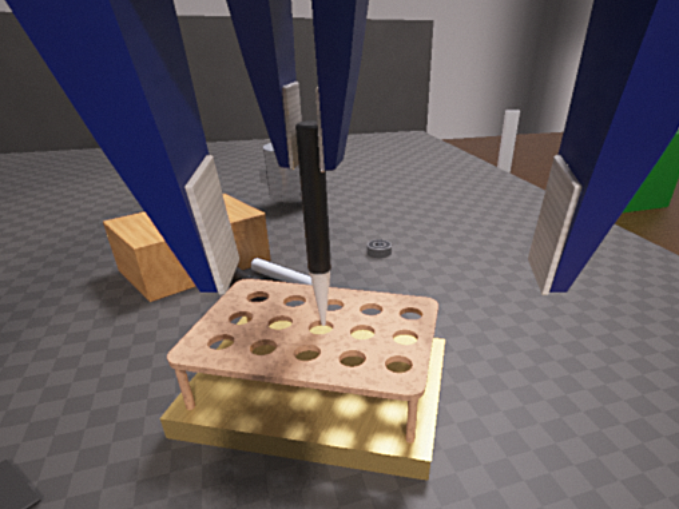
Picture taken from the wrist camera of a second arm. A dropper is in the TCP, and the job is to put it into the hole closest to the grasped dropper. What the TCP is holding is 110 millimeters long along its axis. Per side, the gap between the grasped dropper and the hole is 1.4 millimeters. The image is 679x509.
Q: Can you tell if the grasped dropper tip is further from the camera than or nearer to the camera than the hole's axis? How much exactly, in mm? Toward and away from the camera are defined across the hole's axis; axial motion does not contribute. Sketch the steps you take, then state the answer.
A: Lower end at (323,324), hole at (320,327)
Gap along the axis ≈ 0.2 mm
Pushed straight in, it lands at (323,325)
Its miss has a component of 1.7 px further from the camera
Scale that way ≈ 0.97 px/mm
Offset = 1.7 / 0.97 = 1.8 mm
Final answer: 1.8 mm further
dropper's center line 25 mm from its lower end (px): (320,287)
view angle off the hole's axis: 56°
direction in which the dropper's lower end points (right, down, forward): [-0.01, 0.84, 0.54]
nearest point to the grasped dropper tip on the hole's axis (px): (320,326)
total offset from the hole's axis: 2.4 mm
